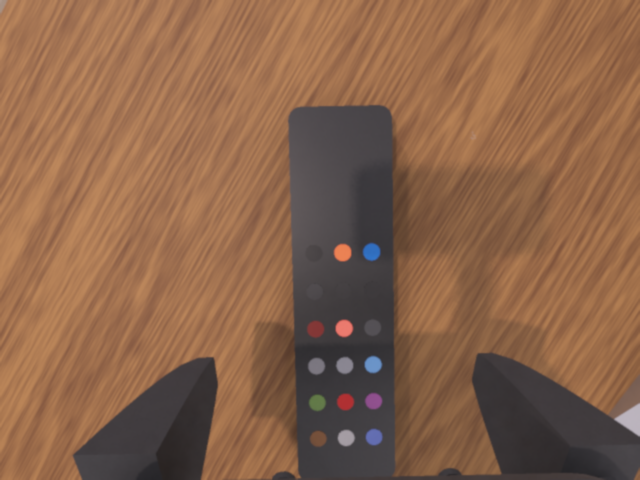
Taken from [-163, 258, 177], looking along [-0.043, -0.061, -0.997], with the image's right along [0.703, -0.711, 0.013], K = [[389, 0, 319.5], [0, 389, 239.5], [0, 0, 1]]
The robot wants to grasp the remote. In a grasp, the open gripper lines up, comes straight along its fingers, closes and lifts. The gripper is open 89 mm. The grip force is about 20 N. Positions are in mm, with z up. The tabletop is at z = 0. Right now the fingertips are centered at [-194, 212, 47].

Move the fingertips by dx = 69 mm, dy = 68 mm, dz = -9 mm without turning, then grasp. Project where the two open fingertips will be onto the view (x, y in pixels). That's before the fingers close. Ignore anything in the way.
[218, 89] and [472, 87]

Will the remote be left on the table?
Yes

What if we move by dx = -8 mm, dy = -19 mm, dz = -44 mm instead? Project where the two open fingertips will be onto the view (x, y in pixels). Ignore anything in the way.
[259, 372] and [452, 369]

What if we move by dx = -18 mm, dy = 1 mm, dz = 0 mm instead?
[177, 403] and [434, 399]

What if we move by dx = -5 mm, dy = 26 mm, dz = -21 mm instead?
[172, 312] and [398, 309]

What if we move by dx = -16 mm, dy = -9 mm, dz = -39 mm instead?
[228, 373] and [427, 370]

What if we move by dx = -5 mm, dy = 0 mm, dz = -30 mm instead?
[226, 349] and [437, 346]

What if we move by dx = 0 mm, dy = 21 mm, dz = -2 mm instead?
[173, 327] and [430, 323]
